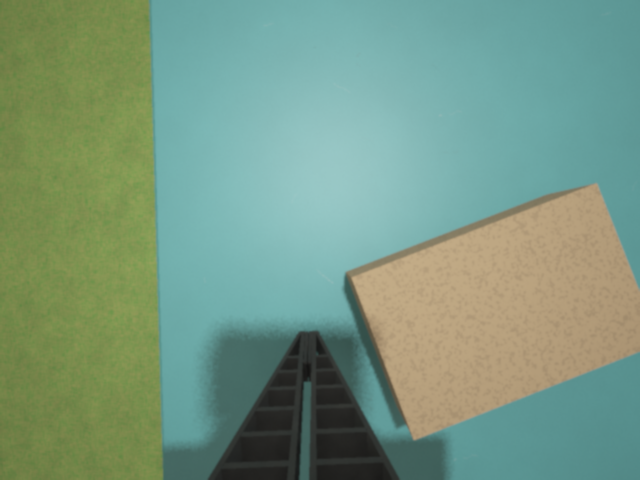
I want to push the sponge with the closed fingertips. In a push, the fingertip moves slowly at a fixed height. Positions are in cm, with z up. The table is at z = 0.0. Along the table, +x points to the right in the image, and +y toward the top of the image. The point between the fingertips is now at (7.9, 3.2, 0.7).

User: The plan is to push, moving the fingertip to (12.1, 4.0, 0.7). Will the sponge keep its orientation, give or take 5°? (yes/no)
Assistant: yes

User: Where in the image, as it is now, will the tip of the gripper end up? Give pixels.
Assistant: (399, 320)

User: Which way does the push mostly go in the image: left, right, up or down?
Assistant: right
